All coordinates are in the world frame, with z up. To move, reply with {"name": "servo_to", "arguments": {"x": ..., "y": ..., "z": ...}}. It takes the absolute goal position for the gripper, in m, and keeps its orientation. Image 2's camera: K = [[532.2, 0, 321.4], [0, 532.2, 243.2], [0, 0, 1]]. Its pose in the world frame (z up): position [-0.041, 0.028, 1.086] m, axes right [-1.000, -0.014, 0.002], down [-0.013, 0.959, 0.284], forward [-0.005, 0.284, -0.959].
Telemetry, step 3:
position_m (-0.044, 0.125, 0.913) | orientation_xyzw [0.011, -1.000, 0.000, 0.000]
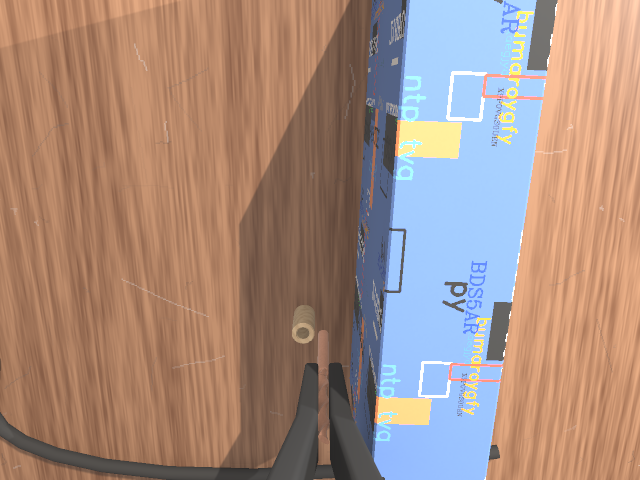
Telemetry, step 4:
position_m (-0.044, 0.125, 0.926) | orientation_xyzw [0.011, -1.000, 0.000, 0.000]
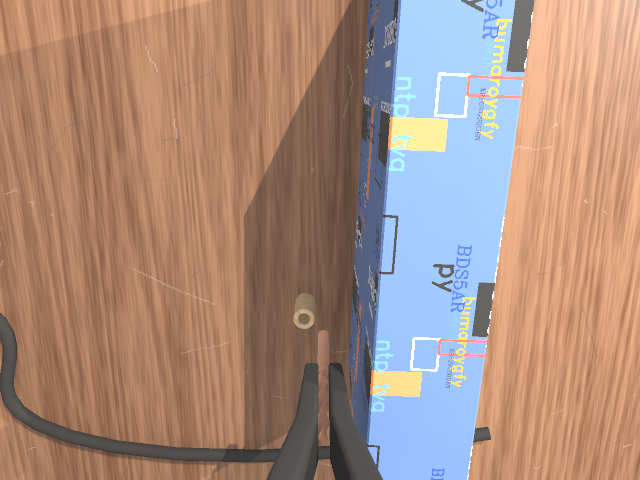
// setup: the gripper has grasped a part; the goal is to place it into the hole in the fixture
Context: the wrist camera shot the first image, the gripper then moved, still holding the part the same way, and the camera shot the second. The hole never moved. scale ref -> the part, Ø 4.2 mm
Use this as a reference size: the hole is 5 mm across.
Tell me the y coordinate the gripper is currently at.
0.125 m
